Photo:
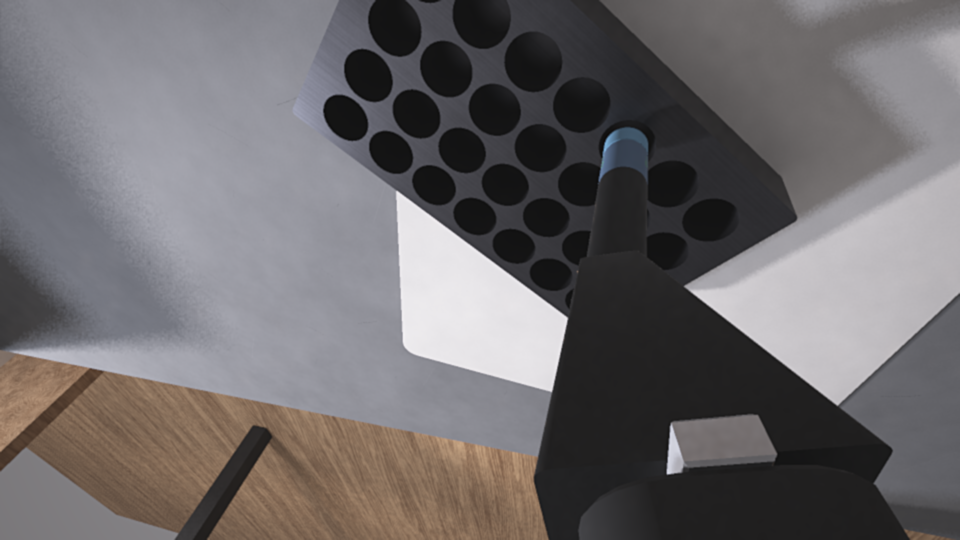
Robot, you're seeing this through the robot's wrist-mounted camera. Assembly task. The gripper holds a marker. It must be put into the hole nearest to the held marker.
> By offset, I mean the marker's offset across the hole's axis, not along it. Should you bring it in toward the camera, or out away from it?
Out away from it
